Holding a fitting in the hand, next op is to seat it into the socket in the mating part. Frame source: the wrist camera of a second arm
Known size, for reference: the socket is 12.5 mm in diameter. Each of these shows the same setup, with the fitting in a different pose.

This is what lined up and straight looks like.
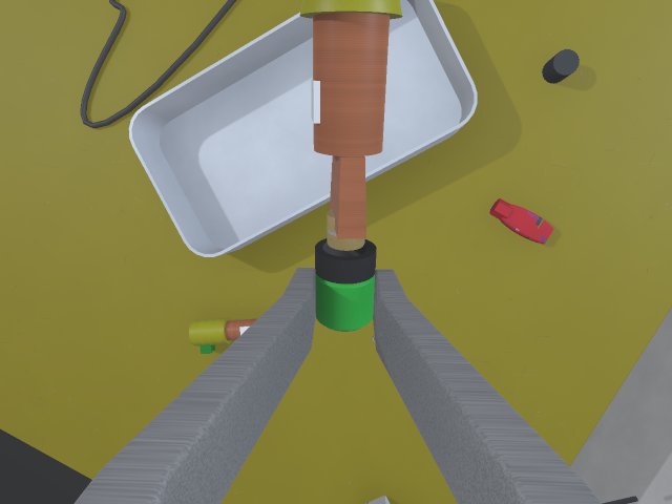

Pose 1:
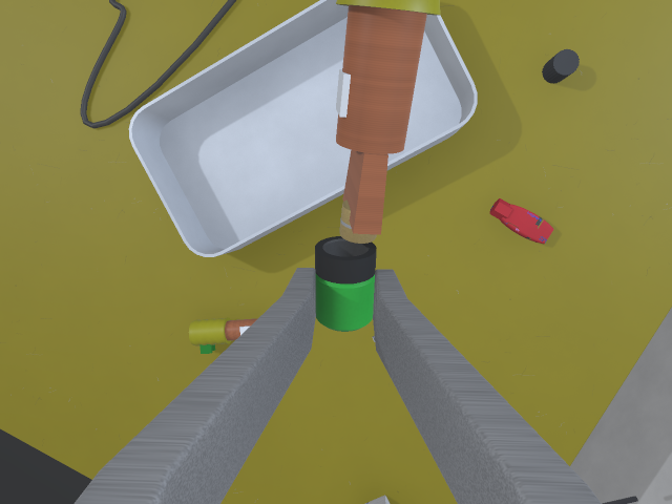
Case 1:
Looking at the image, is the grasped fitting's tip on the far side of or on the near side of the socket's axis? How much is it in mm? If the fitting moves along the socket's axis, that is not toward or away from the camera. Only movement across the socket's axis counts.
2.6 mm to the far side
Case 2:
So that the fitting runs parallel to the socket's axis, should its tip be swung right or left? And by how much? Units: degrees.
4.9° right
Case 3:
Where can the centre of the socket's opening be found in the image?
(345, 247)
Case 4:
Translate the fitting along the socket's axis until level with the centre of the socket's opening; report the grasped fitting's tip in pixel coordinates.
(357, 244)
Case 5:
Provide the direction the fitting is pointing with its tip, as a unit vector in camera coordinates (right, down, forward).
[-0.09, 0.88, 0.47]

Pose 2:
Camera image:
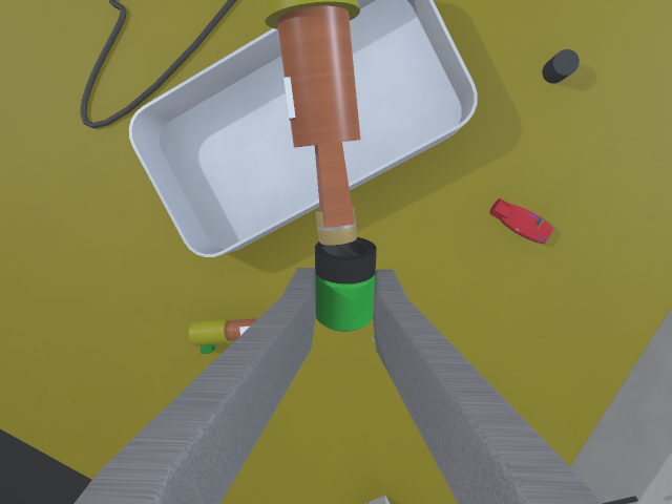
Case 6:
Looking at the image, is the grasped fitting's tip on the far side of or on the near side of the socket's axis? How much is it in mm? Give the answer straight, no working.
1.5 mm to the near side
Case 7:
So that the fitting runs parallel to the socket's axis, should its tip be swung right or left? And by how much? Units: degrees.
7.4° left
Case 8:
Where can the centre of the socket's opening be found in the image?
(345, 247)
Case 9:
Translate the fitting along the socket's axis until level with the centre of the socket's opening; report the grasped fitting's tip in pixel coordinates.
(338, 249)
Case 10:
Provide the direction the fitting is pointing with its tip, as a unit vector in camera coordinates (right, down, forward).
[0.11, 0.96, 0.24]

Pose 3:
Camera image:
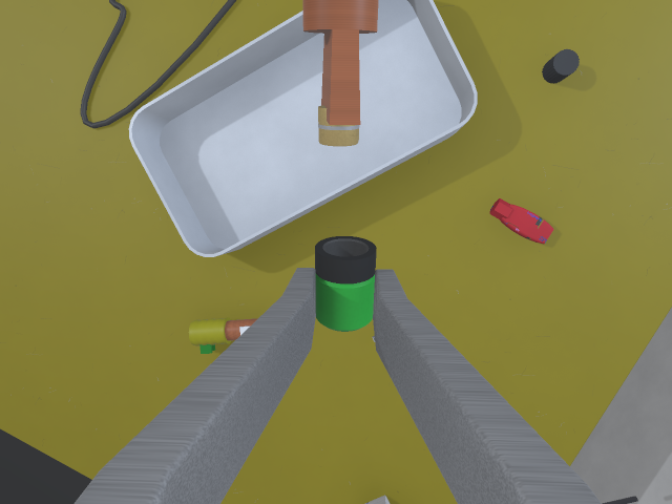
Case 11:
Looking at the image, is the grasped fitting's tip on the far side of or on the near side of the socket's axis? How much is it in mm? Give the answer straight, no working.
3.6 mm to the far side
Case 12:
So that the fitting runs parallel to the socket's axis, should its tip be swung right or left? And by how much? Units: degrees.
0.0°
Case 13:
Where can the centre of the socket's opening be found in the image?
(345, 247)
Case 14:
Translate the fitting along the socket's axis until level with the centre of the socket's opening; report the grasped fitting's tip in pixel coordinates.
(337, 242)
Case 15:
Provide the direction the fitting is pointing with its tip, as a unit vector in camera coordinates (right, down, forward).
[-0.01, 0.91, 0.40]
